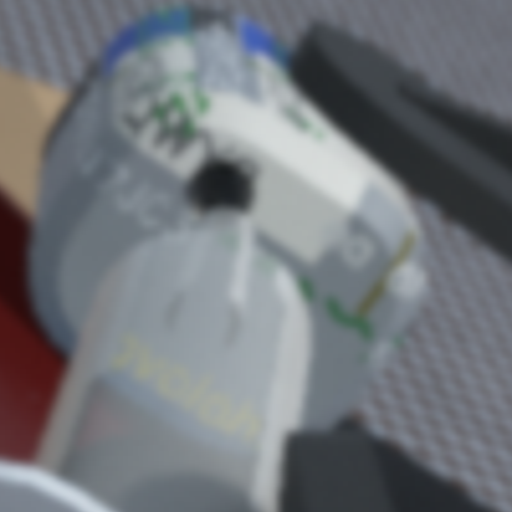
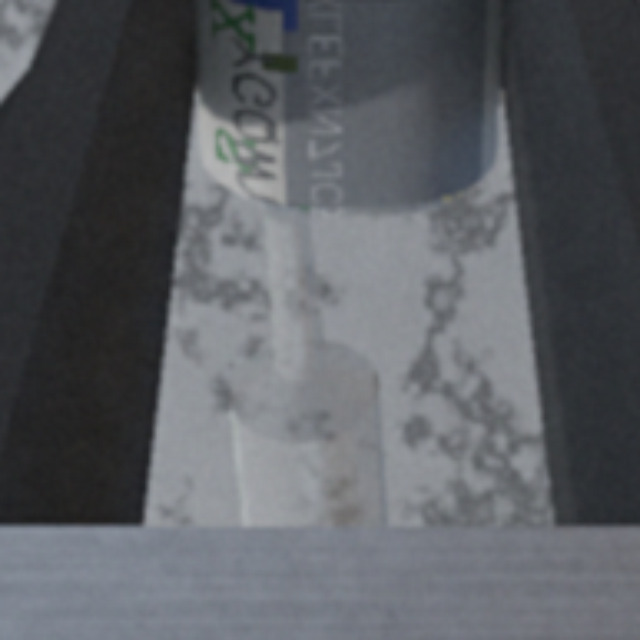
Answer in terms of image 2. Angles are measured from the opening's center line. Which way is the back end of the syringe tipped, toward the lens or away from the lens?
Away from the lens

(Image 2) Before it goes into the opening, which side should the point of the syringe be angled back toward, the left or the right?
It should be angled back toward the right.

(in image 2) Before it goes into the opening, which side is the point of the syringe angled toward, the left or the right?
It's angled toward the left.

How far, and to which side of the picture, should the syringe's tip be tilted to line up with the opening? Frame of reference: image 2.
4° to the right
